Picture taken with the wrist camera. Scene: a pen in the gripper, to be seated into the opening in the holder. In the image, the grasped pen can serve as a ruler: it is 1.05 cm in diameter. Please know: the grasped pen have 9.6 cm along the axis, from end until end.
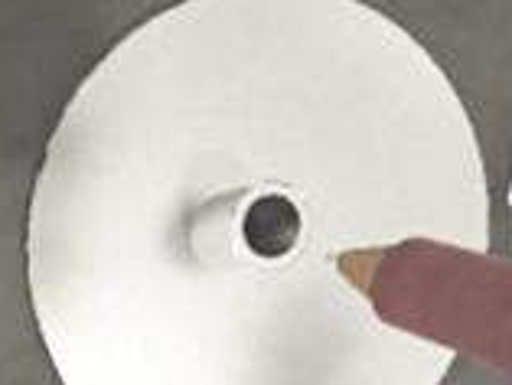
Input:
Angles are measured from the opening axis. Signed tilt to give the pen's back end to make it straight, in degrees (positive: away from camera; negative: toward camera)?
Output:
-9°
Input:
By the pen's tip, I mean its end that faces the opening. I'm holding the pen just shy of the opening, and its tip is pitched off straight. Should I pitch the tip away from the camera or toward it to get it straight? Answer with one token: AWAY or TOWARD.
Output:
AWAY
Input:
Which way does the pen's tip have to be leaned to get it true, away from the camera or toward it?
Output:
Away
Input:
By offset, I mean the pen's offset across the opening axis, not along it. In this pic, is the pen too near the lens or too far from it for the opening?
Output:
Too near
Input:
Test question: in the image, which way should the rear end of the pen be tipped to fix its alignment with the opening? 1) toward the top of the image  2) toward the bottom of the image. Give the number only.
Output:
1
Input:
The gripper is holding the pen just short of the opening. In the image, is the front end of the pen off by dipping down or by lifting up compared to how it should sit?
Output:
up
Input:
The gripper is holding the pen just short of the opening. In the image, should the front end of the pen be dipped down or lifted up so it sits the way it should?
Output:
down
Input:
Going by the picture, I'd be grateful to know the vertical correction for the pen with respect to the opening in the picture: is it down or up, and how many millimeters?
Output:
Up, 5.2 mm
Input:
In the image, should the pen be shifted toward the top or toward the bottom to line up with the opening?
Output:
Toward the top
